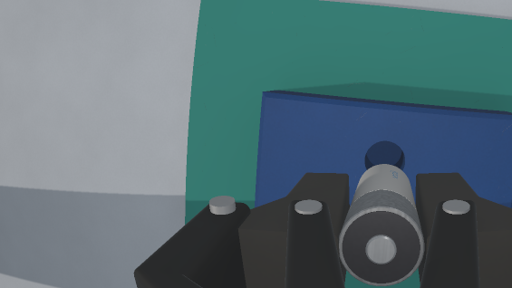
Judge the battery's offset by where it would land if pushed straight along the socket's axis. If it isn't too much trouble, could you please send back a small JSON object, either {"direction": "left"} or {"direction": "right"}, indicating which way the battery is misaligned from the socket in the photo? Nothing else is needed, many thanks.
{"direction": "left"}
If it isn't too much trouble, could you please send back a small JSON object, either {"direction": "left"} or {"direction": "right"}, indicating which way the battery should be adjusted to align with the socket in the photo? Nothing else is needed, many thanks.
{"direction": "right"}
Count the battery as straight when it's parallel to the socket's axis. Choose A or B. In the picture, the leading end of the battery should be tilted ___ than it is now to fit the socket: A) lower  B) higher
B
